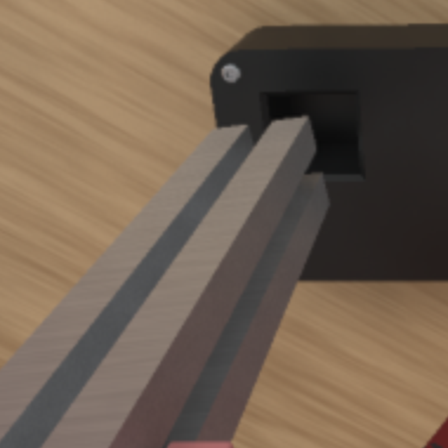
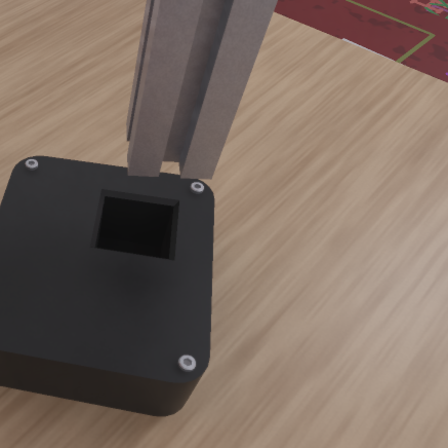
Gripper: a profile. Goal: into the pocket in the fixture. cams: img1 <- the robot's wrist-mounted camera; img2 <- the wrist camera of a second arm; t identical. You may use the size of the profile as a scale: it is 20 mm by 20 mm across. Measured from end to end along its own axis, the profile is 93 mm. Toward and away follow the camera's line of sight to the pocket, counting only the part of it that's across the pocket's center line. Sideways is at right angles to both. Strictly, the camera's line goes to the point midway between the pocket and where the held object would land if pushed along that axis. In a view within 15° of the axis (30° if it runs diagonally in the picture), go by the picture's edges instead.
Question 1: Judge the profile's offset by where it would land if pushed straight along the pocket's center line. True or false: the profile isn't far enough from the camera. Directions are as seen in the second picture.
False
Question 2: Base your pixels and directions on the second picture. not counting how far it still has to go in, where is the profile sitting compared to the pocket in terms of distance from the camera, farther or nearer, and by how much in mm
farther, 3.3 mm
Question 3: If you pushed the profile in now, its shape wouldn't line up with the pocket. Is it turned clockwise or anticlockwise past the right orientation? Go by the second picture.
It's turned anticlockwise past it.
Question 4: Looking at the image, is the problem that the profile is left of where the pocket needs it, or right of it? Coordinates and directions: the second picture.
It's right of it.
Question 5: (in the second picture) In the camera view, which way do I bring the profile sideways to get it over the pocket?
To the left
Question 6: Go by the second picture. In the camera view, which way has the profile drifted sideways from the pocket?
To the right
